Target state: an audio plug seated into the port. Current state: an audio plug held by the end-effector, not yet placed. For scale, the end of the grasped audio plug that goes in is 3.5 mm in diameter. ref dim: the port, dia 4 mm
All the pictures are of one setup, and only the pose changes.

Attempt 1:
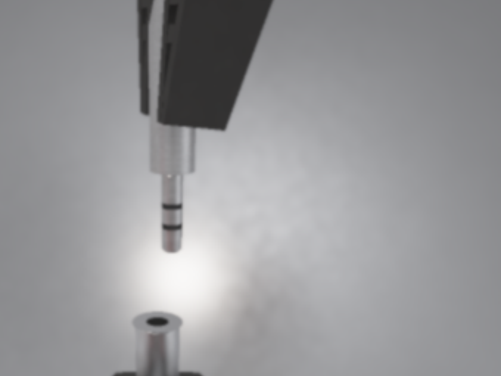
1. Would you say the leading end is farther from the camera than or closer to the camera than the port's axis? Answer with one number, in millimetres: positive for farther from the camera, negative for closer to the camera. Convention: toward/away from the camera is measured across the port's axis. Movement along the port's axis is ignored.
2.0
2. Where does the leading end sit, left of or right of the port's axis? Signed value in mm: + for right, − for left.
2.4
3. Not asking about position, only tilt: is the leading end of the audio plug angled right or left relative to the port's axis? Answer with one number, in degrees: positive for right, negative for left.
0
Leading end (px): [171, 251]
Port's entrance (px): [157, 321]

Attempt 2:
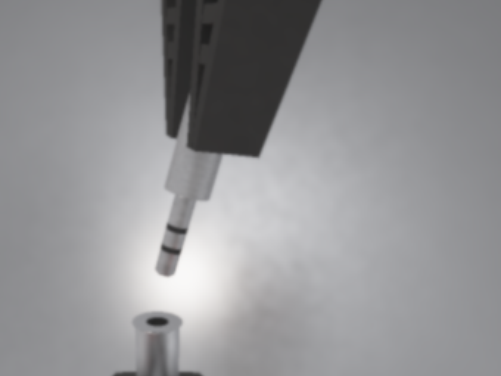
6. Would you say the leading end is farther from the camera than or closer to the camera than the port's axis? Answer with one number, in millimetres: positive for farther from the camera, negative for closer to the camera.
-4.2
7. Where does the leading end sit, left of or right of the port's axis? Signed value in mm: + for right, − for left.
1.1
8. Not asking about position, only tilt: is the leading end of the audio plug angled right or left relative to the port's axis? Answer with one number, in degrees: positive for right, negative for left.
-14
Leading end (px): [164, 274]
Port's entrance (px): [157, 321]

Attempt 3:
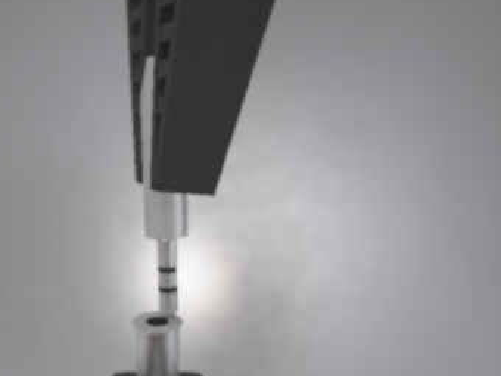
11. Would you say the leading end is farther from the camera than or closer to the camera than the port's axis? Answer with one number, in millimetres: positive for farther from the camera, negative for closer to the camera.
3.1
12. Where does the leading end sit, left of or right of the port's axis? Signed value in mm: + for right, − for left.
1.9
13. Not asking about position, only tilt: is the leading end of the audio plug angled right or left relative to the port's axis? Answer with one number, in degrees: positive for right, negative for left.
2
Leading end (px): [168, 313]
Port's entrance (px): [157, 321]

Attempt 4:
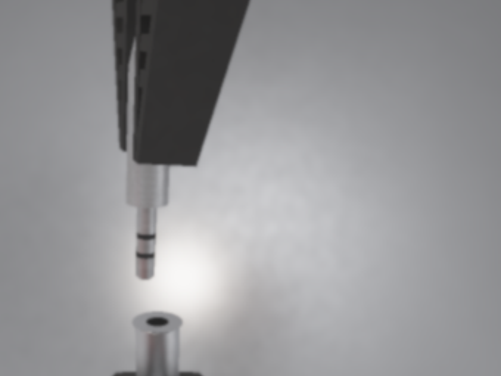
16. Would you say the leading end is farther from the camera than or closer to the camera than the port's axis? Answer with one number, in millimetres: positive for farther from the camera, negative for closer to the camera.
7.5
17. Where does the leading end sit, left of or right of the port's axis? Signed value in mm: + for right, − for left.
-2.2
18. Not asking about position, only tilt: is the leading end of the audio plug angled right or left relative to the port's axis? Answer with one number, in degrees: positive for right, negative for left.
-2
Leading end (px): [144, 277]
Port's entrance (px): [157, 321]
